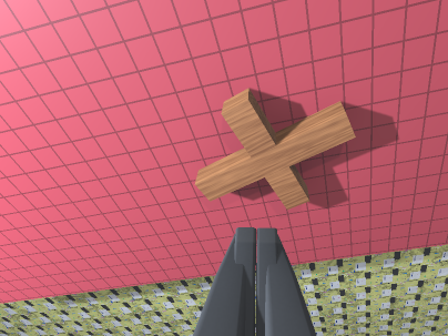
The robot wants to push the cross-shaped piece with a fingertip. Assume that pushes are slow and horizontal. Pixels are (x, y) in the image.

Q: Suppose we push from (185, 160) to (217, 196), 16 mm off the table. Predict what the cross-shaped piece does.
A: It slides, and turns counterclockwise by about 25° (seen from above).
